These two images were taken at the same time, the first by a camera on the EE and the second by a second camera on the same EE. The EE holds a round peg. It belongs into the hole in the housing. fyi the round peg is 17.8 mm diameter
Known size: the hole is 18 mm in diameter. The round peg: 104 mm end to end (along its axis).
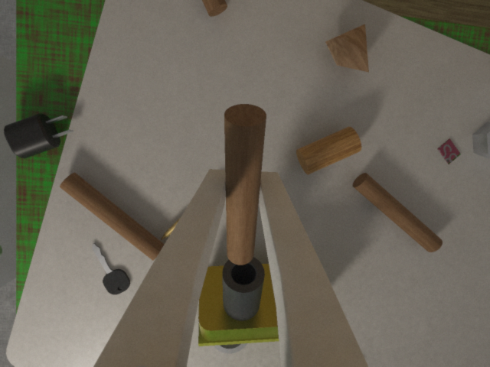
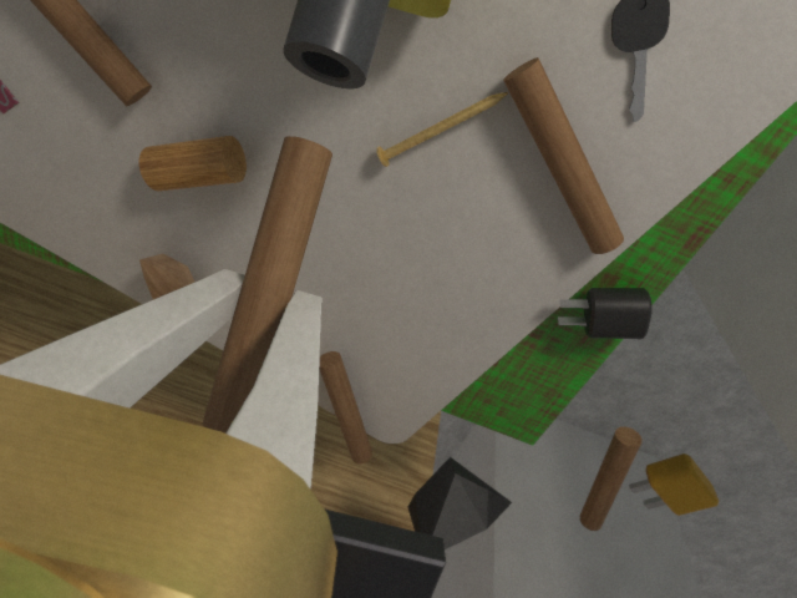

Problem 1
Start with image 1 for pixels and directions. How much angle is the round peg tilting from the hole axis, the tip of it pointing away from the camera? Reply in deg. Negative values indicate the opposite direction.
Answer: 0.2
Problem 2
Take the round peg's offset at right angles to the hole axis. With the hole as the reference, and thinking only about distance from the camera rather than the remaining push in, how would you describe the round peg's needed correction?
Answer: Further from the camera
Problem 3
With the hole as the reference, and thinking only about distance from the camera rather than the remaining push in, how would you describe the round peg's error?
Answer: Closer to the camera than the target
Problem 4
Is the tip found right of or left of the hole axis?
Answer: Left
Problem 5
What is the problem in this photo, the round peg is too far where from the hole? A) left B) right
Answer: A
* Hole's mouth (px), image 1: [243, 272]
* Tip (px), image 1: [240, 253]
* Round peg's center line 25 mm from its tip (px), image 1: [241, 229]
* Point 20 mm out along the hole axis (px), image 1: [244, 257]
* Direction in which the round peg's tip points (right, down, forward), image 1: [-0.02, 0.72, 0.69]
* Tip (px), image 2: [308, 146]
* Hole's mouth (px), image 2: [324, 67]
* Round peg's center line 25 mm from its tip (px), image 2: [289, 214]
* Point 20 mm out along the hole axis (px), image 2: [309, 119]
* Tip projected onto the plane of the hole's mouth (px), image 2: [332, 65]
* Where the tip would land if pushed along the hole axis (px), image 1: [239, 276]
